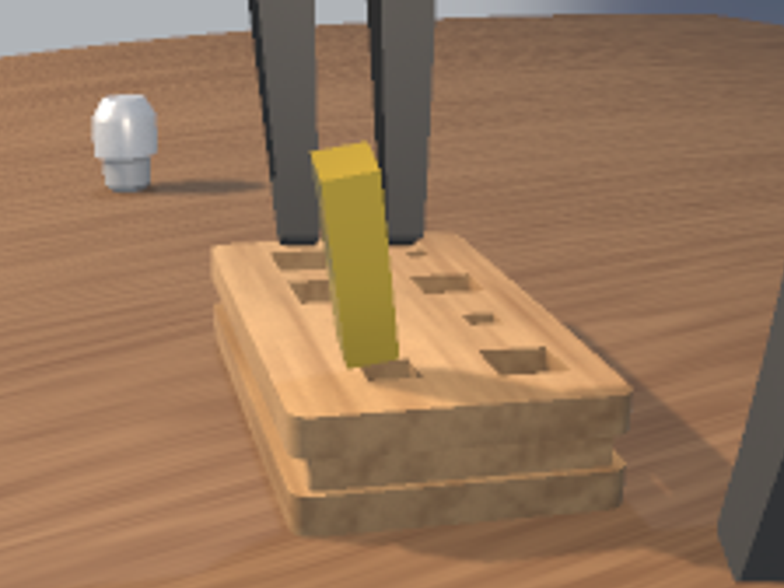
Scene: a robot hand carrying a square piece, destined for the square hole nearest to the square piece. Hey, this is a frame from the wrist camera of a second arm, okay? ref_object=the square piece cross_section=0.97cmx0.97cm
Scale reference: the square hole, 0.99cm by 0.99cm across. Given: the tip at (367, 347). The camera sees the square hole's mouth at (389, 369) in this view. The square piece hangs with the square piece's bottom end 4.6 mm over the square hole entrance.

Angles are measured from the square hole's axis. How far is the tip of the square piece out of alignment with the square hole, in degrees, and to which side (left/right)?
5 degrees, right

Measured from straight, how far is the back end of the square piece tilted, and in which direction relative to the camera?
21°, toward the camera

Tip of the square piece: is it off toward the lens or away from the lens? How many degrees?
Away from the lens, 21°

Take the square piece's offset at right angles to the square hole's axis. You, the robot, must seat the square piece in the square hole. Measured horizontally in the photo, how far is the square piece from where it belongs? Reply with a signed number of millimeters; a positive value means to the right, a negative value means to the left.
-3.9 mm

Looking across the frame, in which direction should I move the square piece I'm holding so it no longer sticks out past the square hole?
To the right.

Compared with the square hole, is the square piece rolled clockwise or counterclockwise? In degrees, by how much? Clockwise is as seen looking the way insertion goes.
Can't tell exactly from this view: probably between 9° clockwise and 21° counterclockwise. I'd look again from closer, or from another side.
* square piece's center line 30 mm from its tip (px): (350, 209)
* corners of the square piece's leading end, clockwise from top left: (336, 336), (388, 326), (399, 359), (346, 369)
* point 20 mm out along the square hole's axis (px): (389, 263)
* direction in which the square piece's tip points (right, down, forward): [0.15, 0.64, 0.75]
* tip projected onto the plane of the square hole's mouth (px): (367, 371)
